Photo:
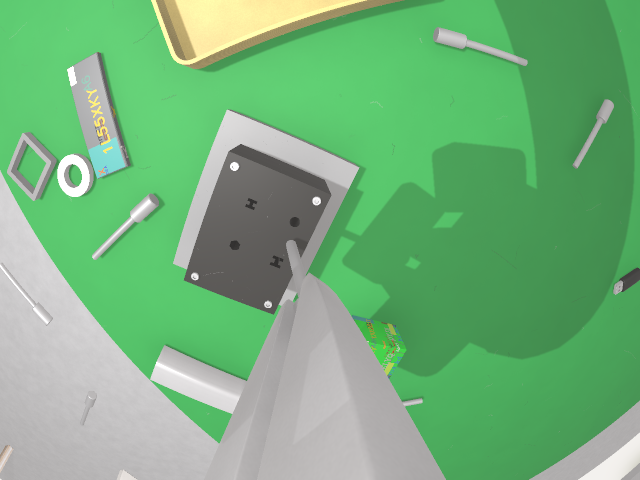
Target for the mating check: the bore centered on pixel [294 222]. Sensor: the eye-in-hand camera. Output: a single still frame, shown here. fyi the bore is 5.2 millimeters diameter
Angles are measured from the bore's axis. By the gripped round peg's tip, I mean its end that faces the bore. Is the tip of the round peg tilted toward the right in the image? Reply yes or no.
no
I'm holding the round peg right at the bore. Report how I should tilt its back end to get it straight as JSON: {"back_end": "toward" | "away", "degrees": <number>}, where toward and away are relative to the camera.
{"back_end": "toward", "degrees": 3}
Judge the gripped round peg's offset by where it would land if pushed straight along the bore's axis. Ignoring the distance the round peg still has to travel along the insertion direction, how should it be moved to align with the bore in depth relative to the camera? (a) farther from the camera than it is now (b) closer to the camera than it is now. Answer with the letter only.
b
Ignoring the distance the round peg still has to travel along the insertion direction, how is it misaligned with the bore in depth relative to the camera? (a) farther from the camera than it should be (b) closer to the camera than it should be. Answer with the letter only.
a
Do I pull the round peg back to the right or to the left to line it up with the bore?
right
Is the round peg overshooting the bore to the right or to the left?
left
